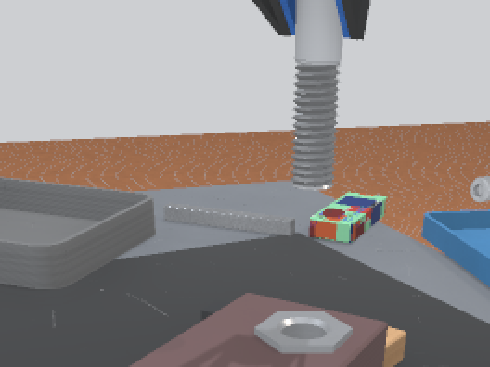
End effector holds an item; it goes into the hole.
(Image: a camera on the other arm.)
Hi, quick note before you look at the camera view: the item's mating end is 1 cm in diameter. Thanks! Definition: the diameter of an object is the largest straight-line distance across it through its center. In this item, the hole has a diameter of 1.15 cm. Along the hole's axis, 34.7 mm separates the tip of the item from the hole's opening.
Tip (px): [312, 185]
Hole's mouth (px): [303, 327]
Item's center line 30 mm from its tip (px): [319, 33]
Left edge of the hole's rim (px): [281, 326]
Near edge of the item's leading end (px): [312, 190]
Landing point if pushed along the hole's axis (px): [305, 327]
